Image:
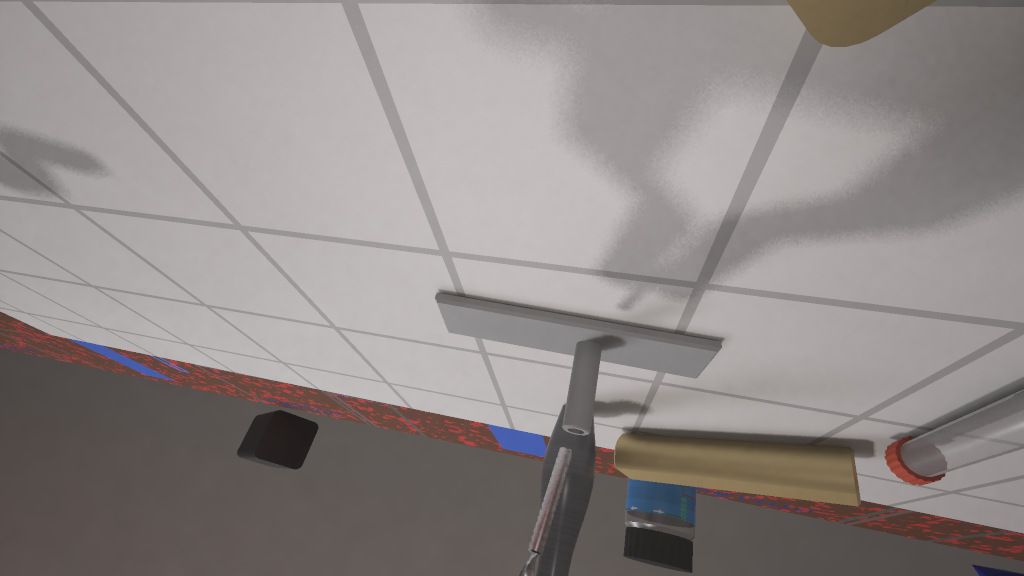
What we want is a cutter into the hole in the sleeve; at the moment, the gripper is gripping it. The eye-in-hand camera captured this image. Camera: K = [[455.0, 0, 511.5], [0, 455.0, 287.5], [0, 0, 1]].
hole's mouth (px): [576, 431]
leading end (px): [566, 449]
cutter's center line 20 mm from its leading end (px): [538, 541]
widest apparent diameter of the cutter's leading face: 14 px
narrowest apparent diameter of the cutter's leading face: 4 px
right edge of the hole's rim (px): [584, 432]
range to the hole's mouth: 12.3 cm
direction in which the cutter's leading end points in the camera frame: [0.36, -0.74, 0.56]
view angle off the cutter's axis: 71°

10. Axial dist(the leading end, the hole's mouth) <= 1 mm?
no
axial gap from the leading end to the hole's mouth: 7.2 mm
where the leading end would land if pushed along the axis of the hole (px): [571, 418]
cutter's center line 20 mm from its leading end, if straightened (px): [551, 547]

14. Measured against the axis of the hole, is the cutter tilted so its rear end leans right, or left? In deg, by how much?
left, 8°

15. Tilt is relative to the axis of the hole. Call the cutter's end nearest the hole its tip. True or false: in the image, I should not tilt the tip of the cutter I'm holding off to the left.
False

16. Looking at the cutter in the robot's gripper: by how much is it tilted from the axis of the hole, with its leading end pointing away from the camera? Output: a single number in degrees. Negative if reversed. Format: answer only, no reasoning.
6

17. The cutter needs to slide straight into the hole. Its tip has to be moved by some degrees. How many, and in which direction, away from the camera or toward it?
6 degrees, toward the camera.

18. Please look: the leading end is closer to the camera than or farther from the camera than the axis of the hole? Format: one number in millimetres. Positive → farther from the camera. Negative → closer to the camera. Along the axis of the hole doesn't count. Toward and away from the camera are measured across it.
-10.0

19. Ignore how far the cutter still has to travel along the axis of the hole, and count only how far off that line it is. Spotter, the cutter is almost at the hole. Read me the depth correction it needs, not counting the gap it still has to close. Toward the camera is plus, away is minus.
-10.0 mm

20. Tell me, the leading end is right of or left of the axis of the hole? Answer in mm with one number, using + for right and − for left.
-1.5

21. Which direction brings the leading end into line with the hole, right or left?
right
